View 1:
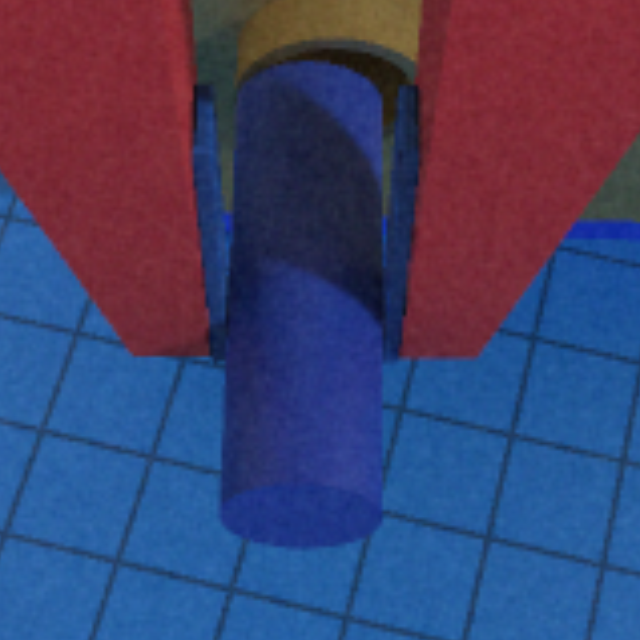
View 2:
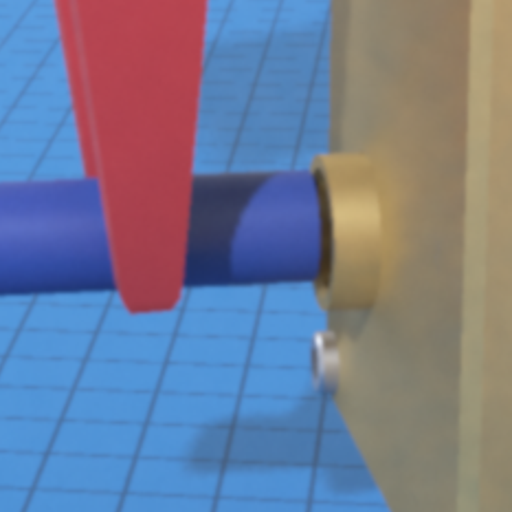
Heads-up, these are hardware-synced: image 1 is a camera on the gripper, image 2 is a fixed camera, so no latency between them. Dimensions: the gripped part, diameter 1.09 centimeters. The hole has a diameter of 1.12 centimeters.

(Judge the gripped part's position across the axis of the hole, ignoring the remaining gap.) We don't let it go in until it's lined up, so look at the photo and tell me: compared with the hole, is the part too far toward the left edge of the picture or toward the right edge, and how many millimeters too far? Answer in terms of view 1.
Toward the left edge, 1.9 mm
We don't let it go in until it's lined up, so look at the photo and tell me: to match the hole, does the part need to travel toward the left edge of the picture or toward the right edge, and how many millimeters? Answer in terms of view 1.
Toward the right edge, 1.9 mm
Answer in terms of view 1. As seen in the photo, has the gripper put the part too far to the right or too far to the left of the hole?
It has put it too far to the left.
